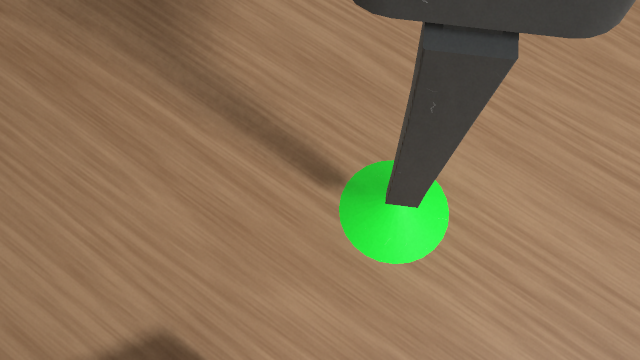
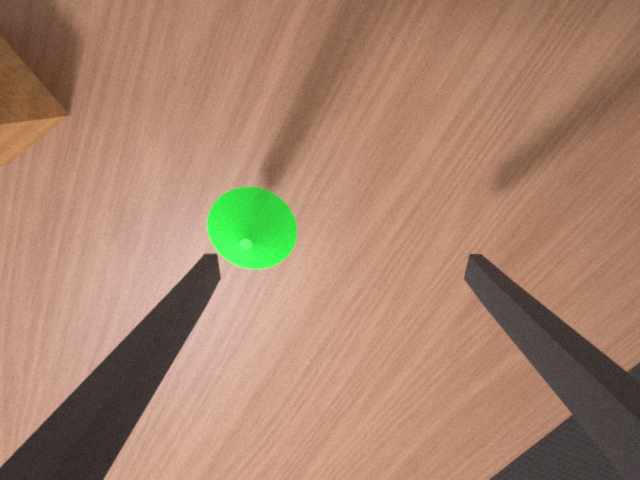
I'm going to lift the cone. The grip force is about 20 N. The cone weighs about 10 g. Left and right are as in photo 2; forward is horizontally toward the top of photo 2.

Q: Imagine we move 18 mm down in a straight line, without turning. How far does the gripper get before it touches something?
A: All the way
